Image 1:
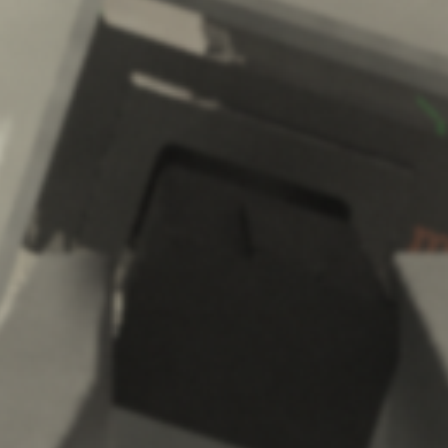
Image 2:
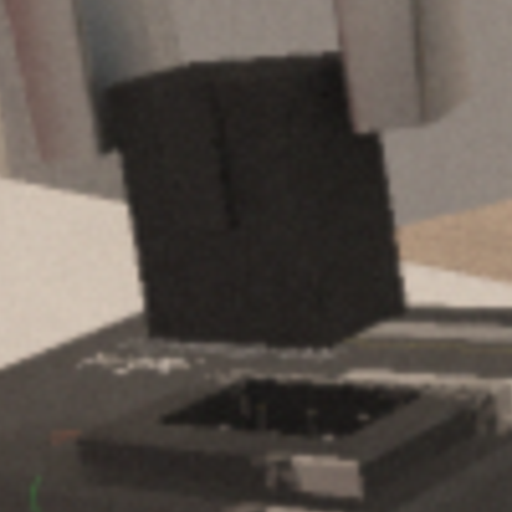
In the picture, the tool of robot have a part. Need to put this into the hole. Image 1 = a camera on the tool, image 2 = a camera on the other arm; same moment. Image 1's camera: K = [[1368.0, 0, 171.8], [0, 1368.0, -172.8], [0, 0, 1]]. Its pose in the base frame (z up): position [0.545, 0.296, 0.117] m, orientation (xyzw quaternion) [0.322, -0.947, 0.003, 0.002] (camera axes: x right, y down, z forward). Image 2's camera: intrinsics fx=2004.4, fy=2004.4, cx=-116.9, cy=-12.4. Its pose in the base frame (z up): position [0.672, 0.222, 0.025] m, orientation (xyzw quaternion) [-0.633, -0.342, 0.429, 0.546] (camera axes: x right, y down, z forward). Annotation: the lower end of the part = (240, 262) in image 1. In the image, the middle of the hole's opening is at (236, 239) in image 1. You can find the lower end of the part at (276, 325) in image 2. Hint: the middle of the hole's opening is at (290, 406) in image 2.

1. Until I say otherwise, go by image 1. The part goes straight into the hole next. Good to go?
Yes. It's lined up and straight, so guide it straight in.

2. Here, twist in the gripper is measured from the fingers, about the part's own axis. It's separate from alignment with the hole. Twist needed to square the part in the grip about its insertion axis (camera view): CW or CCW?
CCW

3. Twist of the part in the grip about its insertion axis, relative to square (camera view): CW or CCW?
CW

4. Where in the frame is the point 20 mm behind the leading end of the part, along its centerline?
(252, 336)

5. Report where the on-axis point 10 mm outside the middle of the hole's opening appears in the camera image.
(241, 269)

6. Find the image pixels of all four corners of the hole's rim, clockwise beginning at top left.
(162, 138), (356, 203), (310, 340), (116, 275)

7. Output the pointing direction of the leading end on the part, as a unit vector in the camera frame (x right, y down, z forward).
[0.00, 0.00, 1.00]

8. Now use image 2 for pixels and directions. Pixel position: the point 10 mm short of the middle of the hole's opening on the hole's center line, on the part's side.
(273, 303)

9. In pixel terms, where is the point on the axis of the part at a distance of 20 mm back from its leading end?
(243, 117)

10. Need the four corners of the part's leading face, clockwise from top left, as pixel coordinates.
(142, 340), (234, 302), (414, 309), (325, 351)

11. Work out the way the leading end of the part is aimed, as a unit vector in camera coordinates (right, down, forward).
[0.16, 0.99, 0.03]

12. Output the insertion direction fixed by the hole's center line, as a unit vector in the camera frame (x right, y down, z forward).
[0.17, 0.98, 0.04]

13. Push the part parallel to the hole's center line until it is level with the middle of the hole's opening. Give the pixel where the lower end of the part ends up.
(290, 406)

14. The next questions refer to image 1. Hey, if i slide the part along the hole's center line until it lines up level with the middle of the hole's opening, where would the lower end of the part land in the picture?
(236, 239)

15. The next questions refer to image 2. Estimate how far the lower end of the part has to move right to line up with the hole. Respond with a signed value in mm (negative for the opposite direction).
0.0
